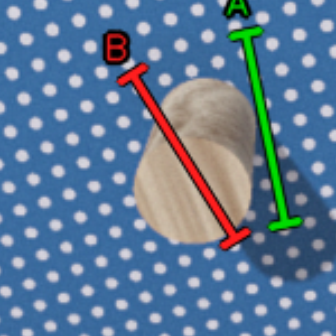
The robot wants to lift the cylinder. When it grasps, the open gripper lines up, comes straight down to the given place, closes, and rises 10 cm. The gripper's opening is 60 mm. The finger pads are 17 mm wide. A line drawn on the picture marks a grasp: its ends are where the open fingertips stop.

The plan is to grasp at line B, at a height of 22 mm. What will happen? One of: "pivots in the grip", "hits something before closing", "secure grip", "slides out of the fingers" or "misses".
secure grip
